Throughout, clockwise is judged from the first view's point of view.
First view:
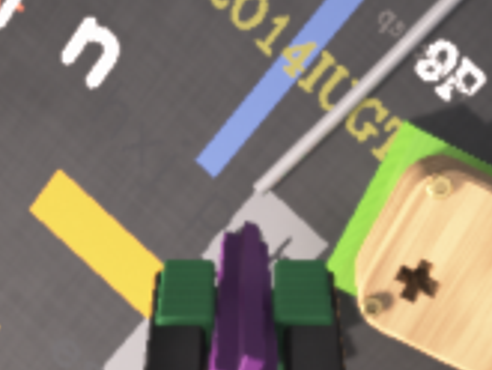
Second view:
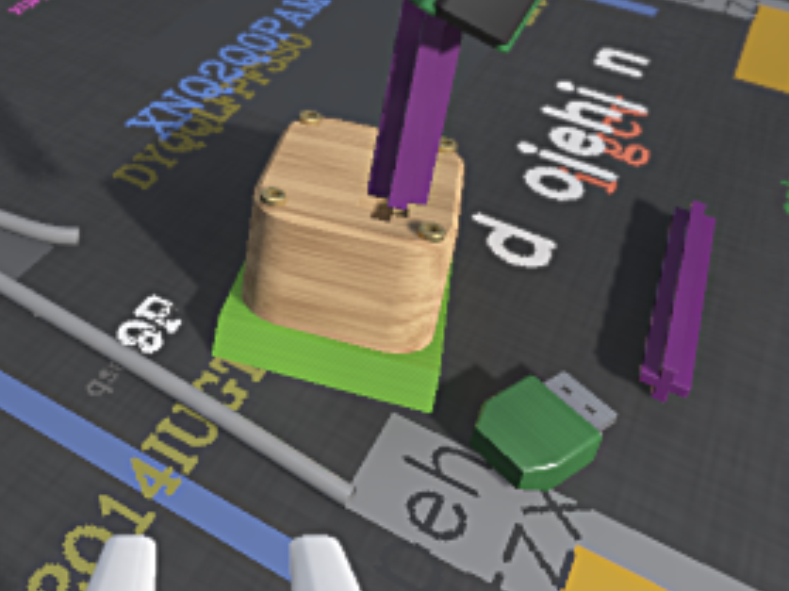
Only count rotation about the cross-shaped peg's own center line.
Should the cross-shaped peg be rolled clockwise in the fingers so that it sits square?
no

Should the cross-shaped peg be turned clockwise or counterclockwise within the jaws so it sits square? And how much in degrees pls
counterclockwise, 18 deg
